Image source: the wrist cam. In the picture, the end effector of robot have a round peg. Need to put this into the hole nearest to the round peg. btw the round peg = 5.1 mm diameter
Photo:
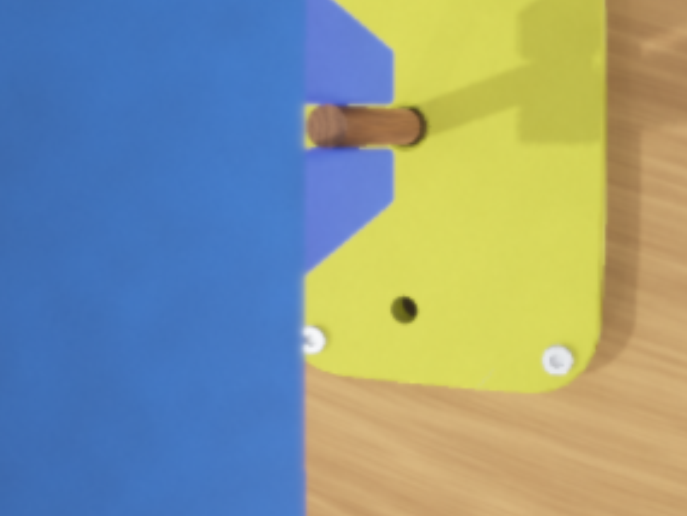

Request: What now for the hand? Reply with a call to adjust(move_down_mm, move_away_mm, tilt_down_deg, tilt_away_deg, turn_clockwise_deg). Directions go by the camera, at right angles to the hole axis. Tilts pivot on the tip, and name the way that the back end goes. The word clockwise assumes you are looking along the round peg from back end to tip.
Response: adjust(0.0, 0.0, 0, 0, 0)

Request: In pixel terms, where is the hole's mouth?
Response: [405, 126]

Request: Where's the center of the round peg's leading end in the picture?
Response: [403, 126]

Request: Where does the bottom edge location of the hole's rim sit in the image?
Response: [405, 147]

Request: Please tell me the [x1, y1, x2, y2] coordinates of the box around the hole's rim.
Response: [385, 105, 425, 147]

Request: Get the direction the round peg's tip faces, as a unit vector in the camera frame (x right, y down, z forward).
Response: [0.38, 0.01, 0.93]

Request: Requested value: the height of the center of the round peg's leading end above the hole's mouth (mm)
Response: 1

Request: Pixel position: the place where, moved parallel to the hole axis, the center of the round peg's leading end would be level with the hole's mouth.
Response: [405, 126]
